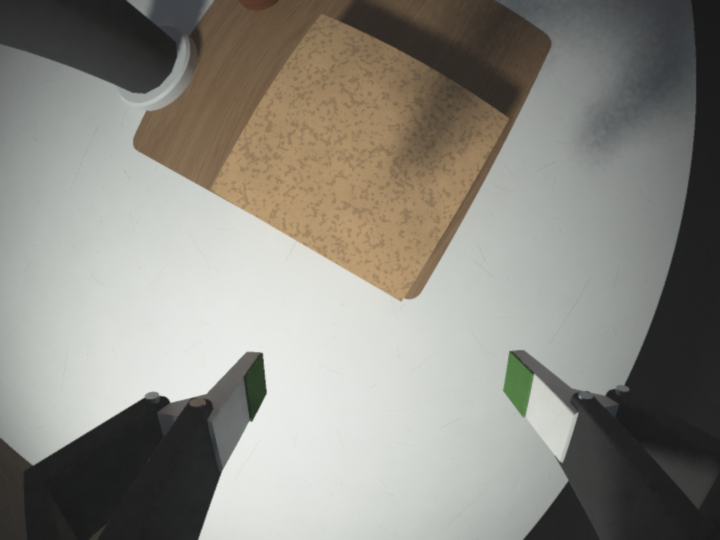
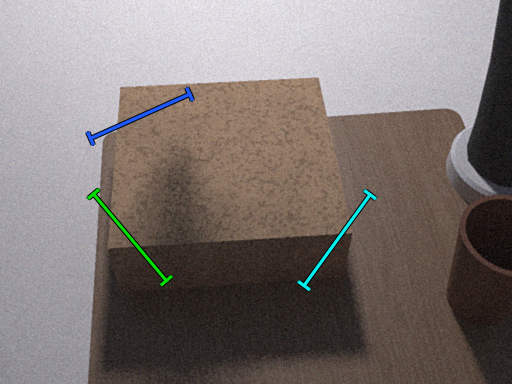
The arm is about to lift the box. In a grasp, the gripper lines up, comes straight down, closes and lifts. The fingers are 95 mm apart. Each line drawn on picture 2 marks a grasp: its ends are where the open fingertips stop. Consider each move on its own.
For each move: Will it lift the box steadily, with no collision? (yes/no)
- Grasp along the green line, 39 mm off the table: no
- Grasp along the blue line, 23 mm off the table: no
